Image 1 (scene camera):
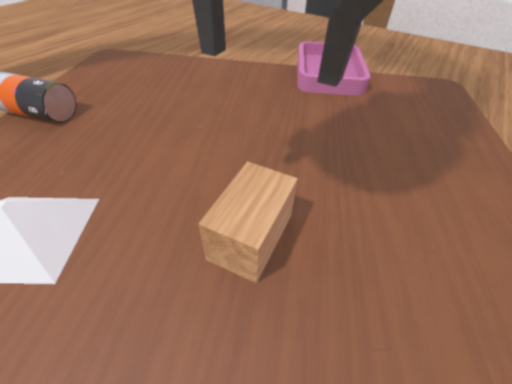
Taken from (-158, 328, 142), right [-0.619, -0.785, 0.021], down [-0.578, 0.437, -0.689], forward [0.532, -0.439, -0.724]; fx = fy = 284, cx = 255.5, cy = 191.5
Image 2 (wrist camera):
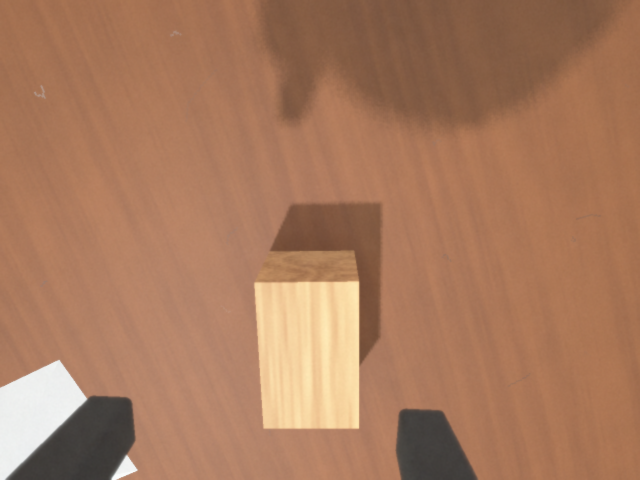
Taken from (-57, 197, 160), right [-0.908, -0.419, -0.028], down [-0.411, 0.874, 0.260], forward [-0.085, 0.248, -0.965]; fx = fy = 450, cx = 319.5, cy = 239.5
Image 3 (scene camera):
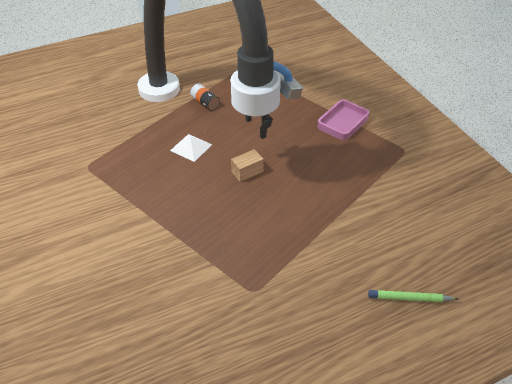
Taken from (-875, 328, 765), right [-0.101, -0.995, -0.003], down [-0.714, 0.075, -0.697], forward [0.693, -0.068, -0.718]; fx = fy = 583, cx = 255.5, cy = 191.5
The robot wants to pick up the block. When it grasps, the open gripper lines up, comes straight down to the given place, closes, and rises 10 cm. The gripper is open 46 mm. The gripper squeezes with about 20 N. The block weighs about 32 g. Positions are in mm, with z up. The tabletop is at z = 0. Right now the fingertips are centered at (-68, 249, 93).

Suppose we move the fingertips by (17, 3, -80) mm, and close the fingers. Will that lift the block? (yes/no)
no

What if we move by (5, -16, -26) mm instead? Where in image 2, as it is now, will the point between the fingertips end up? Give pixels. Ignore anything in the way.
(289, 284)

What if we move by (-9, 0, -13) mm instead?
(314, 400)

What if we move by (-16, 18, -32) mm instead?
(313, 423)

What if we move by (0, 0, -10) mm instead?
(272, 393)
